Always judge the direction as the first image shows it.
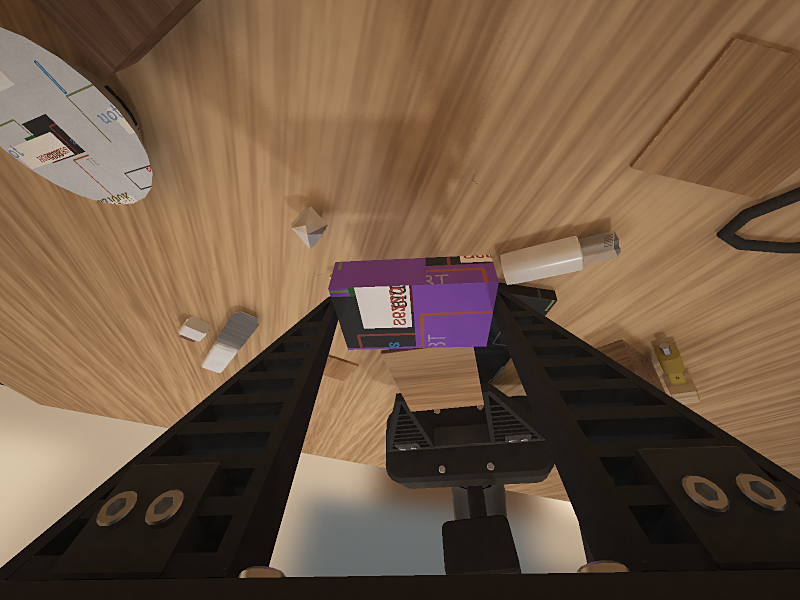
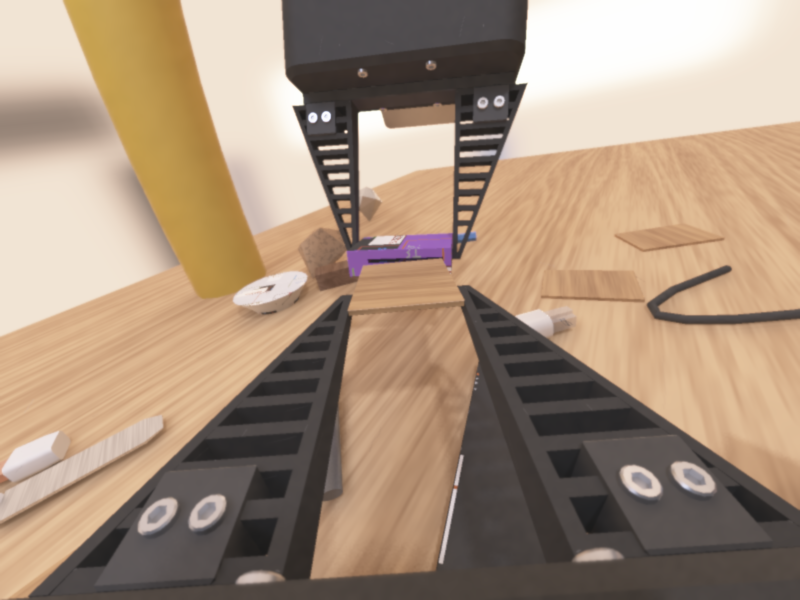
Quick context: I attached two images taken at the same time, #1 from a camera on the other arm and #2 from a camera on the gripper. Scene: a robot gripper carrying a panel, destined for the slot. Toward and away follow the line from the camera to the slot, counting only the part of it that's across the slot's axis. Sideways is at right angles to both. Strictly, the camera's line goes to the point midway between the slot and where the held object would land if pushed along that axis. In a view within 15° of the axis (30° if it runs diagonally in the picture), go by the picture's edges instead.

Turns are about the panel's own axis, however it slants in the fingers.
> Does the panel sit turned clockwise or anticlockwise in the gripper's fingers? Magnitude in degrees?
0°
